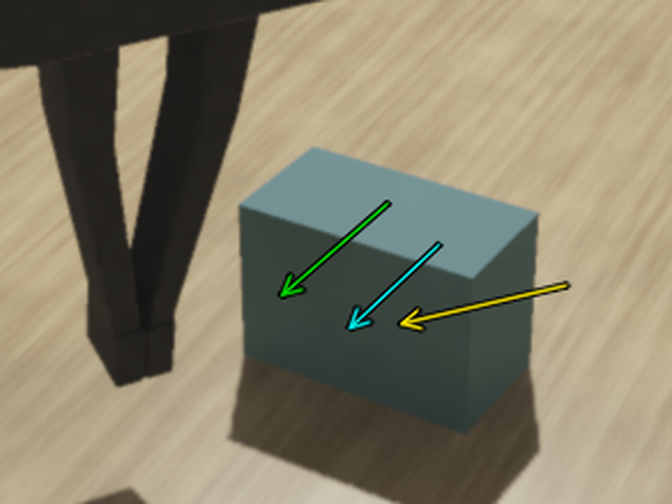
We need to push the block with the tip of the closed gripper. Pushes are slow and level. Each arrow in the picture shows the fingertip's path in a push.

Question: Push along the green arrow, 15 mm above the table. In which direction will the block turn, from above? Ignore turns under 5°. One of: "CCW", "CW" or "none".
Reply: CCW
